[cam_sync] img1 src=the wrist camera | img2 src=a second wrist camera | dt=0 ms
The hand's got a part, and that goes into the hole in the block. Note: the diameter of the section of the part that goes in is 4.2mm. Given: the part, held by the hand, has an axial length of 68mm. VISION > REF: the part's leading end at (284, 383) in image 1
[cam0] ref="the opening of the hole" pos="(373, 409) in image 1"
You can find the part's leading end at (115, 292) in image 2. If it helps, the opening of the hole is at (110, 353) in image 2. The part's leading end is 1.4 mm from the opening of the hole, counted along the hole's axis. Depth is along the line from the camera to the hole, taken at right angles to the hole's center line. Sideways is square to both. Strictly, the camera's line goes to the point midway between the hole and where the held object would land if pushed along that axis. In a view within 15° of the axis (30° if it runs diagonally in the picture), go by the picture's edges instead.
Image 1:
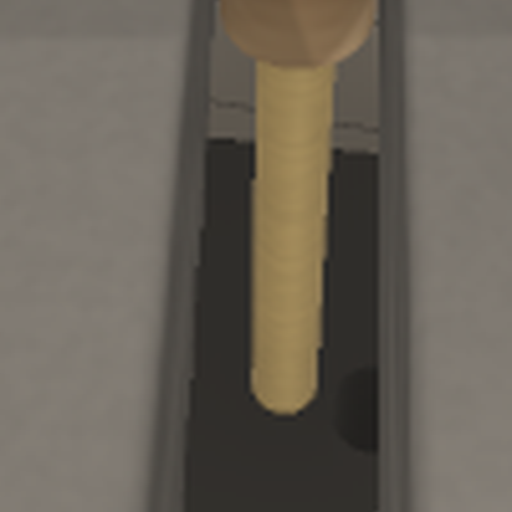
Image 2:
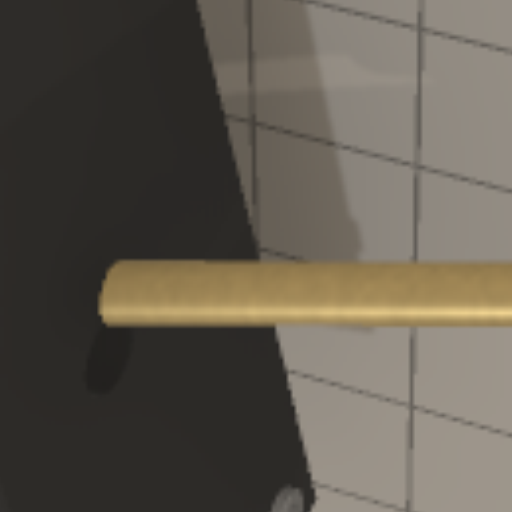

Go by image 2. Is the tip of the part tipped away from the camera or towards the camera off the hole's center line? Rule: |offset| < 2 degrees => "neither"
Towards
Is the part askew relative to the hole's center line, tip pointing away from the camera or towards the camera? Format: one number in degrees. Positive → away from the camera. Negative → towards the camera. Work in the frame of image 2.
-5
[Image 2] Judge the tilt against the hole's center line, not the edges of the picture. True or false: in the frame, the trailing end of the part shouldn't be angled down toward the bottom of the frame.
False
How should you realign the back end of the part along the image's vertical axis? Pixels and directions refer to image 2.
Tilt it down
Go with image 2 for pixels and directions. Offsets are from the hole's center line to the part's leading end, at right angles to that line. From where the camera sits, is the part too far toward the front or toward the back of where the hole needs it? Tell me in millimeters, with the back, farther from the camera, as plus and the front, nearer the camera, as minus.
-4 mm
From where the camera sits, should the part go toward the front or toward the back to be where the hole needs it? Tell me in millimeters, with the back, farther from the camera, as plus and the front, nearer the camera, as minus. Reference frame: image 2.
+4 mm
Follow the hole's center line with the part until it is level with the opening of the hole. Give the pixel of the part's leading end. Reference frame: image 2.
(98, 289)
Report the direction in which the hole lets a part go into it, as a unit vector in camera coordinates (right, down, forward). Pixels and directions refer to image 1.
[-0.01, 0.60, 0.80]
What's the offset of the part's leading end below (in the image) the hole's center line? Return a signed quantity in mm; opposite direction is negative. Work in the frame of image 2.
-4
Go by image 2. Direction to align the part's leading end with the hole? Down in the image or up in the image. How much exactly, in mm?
Down, 4 mm
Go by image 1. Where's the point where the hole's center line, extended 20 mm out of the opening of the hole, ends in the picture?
(389, 284)
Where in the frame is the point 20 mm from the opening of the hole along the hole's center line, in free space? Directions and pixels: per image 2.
(353, 393)
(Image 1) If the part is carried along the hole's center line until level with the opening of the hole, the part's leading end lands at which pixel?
(284, 391)
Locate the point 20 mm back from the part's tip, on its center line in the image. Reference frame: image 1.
(290, 208)
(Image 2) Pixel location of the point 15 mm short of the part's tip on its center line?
(311, 293)
